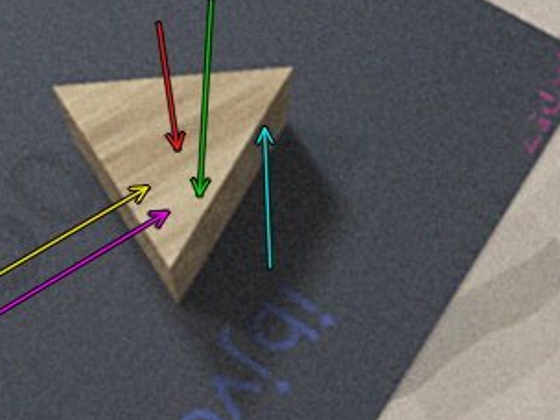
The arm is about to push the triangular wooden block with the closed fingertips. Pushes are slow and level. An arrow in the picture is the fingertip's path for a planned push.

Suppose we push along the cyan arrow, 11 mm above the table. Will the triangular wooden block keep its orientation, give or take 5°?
No.
